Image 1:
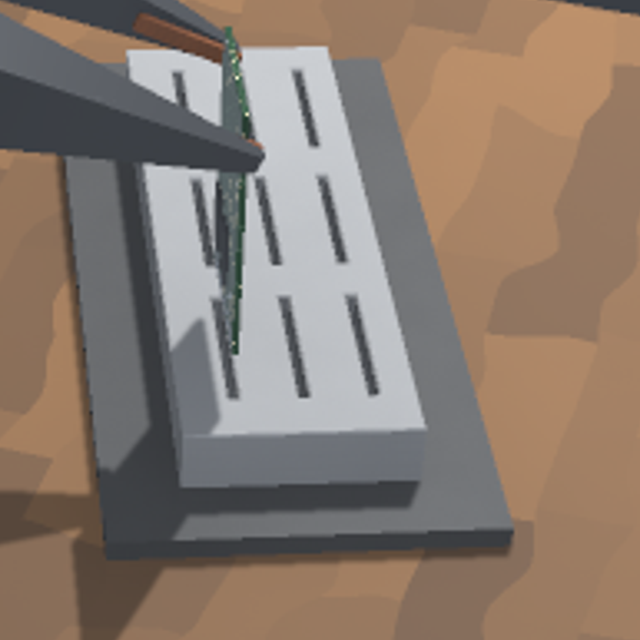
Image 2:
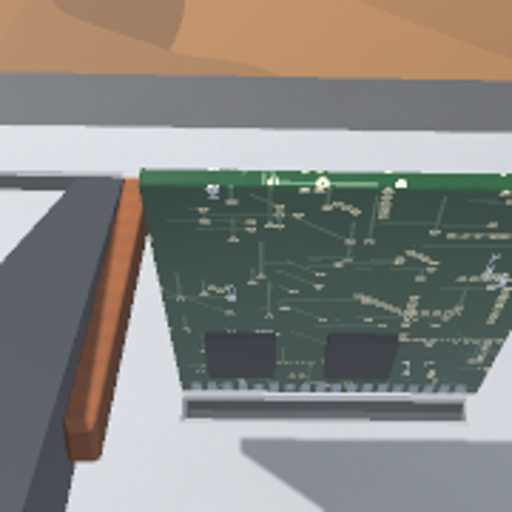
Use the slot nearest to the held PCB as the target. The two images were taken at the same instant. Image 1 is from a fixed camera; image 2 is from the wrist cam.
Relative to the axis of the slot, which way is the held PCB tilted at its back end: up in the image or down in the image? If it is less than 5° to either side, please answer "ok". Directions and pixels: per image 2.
ok
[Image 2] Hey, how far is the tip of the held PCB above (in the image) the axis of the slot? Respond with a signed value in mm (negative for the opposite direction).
0
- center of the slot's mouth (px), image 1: (224, 347)
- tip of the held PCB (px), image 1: (226, 305)
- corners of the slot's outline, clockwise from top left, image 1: (211, 298), (221, 298), (238, 397), (228, 398)
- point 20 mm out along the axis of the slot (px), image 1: (228, 276)
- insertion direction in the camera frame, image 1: [-0.05, 0.79, 0.61]
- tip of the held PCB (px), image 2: (329, 386)
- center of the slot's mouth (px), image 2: (326, 409)
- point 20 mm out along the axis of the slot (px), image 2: (333, 365)
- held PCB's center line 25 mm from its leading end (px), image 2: (339, 322)
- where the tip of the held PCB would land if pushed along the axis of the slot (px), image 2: (325, 410)
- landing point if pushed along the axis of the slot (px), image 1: (224, 346)
